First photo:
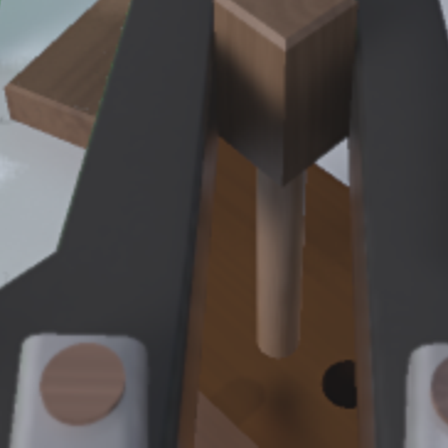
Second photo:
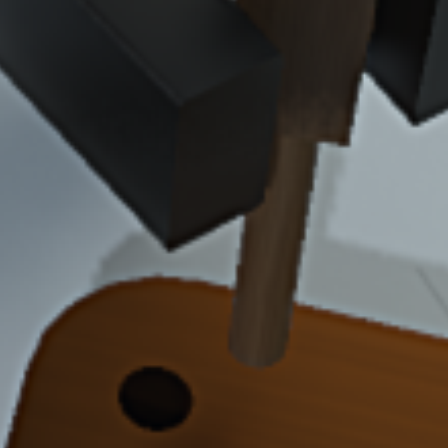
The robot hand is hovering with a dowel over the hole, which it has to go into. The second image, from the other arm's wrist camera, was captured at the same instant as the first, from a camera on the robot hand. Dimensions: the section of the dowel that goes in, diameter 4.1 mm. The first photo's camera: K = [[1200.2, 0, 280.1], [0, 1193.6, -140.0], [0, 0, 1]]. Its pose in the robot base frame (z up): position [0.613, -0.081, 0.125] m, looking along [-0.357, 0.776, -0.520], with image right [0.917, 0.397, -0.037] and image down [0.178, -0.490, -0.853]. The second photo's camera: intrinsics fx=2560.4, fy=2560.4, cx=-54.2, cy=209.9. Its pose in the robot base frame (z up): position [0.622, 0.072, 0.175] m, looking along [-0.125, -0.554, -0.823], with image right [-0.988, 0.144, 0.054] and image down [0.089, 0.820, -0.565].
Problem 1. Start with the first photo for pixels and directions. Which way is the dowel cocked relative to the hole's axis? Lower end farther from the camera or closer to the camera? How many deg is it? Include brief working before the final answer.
Lower end at x=278, y=340
30 mm back along its center line: x=283, y=122
If it were straight, that would be at x=264, y=107
The difference has a component of 15.0 px closer to the camera
At about 8.56 px/mm, that's 15.0 / 8.56 = 1.8 mm
Its upper end leans asin(1.8 / 30) = 3° that way, so its lower end points farther from the camera
=> 3° farther
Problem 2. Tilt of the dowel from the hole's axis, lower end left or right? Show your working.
Lower end at x=278, y=340
30 mm back along its center line: x=283, y=122
If it were straight, that would be at x=264, y=107
The difference has a component of 18.4 px right
At about 12.25 px/mm, that's 18.4 / 12.25 = 1.5 mm
Its upper end leans asin(1.5 / 30) = 3° that way, so its lower end points left
=> Left
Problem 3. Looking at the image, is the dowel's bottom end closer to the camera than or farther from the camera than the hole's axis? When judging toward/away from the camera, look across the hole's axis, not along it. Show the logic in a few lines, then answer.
The first photo: lower end at x=278, y=340, hole at x=348, y=383
The second photo: lower end at x=257, y=345, hole at x=155, y=398
Let g be the gap along the axis, d the offset away from the first photo's camera, and s the offset to the right in the first photo
s ≈ -6.6 mm
In the first photo it looks 3.7 mm out along the axis: 0.57 g + 0.82 d + 0.04 s = 3.7
In the second photo it looks 5.2 mm out along the axis: 0.52 g - 0.59 d - 0.62 s = 5.2
Solving: g = 4.3 mm, d = 1.9 mm
=> Farther
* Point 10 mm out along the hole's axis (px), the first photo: x=348, y=315
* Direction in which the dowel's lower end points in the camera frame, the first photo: [-0.01, 0.82, 0.57]
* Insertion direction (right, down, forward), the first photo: [0.04, 0.85, 0.52]
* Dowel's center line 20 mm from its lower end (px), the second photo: x=282, y=171
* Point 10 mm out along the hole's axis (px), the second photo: x=173, y=321
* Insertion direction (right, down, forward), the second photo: [-0.05, 0.57, 0.82]
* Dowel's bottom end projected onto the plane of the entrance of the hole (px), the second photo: x=247, y=377
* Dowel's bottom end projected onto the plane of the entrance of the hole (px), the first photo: x=279, y=368
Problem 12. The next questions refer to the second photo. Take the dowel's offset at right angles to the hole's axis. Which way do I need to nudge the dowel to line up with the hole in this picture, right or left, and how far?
Left, 5.8 mm
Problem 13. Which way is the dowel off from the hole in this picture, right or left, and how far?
Right, 5.8 mm
